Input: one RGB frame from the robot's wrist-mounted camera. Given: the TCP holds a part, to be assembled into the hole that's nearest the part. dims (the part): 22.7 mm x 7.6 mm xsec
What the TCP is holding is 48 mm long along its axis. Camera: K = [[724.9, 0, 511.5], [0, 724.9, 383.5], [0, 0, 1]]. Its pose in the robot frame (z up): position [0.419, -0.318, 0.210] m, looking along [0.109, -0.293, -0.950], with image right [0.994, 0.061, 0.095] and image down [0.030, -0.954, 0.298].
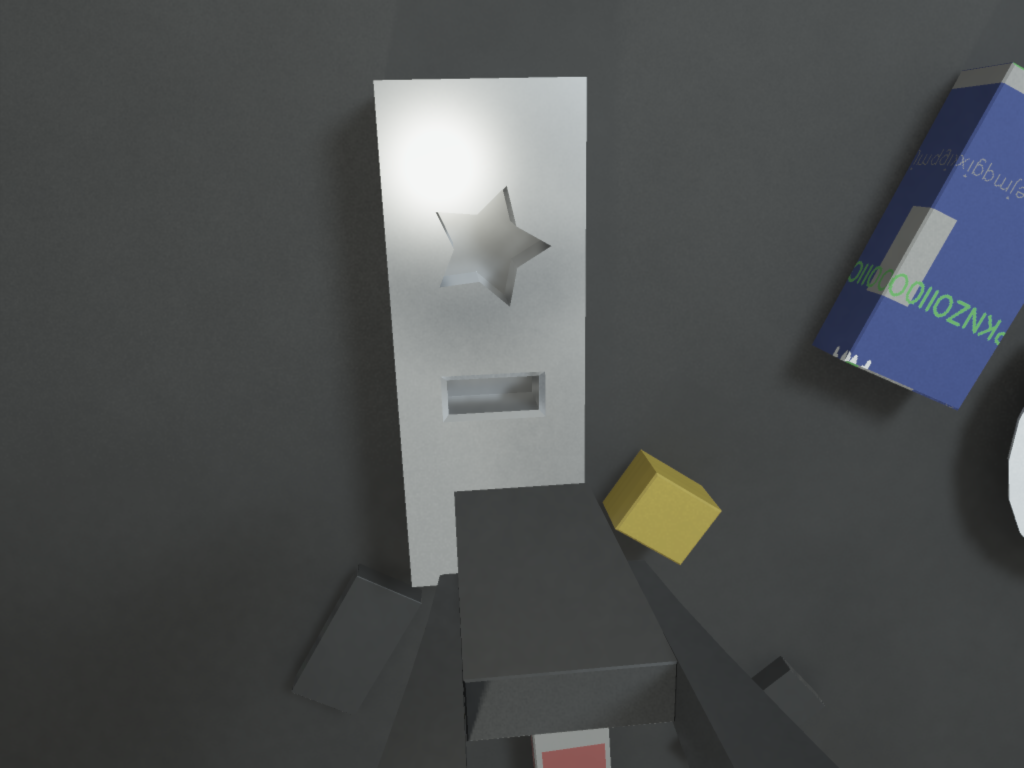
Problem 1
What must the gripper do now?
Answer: Tilt the part's back end 2.1° farther from the camera, pivoting on its tip. Shift the part 4.8 mm farther from the camera. Then push it straight in.
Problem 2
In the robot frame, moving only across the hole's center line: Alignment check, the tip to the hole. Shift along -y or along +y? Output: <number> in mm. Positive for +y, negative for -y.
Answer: -4.7
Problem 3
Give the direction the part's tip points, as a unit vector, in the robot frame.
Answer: [0.00, -0.04, -1.00]
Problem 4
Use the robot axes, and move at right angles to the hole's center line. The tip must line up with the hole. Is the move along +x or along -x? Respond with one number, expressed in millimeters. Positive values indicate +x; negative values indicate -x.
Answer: +0.8
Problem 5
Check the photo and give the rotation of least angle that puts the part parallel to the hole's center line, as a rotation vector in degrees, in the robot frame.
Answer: [2, 0, 0]
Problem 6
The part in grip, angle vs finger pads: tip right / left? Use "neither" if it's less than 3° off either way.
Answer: neither
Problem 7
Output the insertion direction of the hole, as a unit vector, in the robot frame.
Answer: [0.00, 0.00, -1.00]
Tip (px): [521, 507]
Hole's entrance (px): [493, 397]
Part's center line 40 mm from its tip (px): [559, 652]
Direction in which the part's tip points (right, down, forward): [-0.10, -0.26, 0.96]
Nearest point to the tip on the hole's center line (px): [524, 532]
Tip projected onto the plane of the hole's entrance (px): [491, 380]
